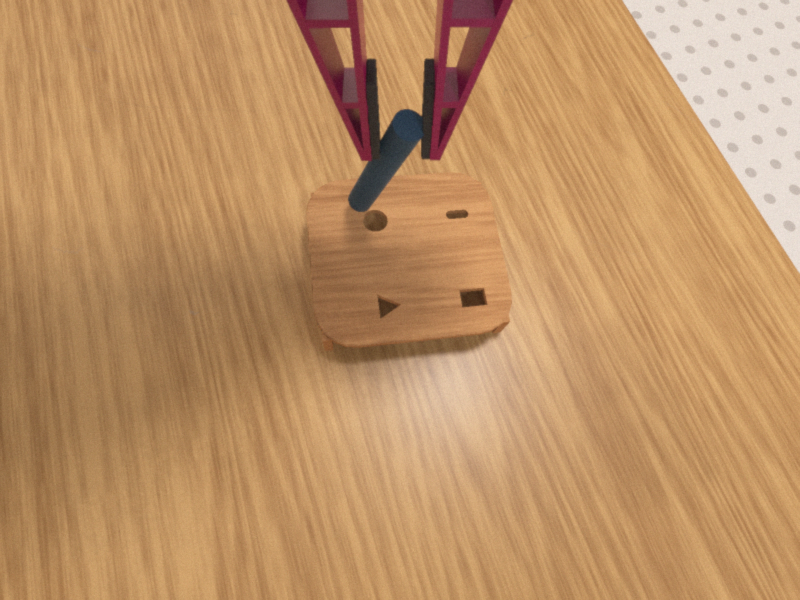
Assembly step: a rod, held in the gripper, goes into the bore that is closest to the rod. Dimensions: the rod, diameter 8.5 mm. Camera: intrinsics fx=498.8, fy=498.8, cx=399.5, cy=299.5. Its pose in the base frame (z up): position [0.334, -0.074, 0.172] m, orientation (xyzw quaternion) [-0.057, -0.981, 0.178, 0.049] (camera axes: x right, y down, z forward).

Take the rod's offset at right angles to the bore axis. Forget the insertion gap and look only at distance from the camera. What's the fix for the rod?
Move it toward the camera.

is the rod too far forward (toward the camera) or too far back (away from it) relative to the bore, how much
too far back, 4.1 mm

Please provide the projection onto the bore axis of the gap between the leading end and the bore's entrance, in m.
0.0064 m

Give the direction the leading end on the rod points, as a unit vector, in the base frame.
[0.20, -0.22, -0.95]

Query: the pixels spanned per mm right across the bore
2.8

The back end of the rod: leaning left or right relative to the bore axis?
right

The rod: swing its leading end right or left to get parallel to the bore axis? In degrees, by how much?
right, 13°

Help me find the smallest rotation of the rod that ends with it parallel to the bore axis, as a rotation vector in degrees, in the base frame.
[13, 11, 0]

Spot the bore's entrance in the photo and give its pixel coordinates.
[375, 220]

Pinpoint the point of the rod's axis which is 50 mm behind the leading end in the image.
[403, 133]

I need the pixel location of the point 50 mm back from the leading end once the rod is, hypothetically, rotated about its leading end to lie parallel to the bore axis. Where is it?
[360, 94]

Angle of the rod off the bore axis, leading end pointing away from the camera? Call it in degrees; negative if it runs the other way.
12

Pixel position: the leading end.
[360, 200]

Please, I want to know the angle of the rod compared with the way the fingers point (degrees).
23°

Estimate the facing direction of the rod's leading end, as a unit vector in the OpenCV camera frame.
[-0.30, 0.15, 0.94]

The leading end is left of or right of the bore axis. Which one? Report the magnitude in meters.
left, 0.0056 m

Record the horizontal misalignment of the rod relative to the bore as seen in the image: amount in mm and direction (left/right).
5.6 mm left

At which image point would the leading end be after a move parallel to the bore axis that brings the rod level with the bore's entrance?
[360, 210]

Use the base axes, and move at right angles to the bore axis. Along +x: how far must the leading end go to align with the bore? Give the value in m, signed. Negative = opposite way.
-0.0050
